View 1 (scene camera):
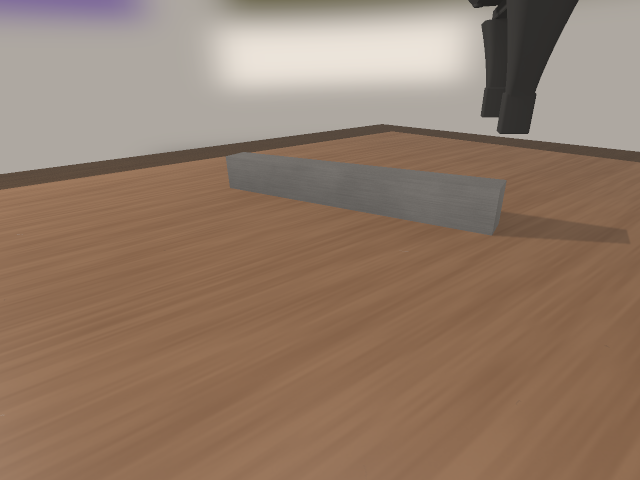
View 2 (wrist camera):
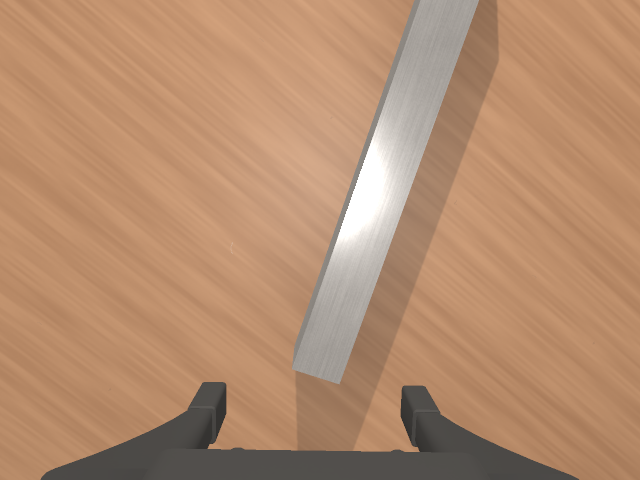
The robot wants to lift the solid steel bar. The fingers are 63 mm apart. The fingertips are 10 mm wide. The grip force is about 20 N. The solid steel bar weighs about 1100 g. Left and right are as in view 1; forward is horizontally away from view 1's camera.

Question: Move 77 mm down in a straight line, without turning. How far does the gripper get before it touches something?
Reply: About 65 mm
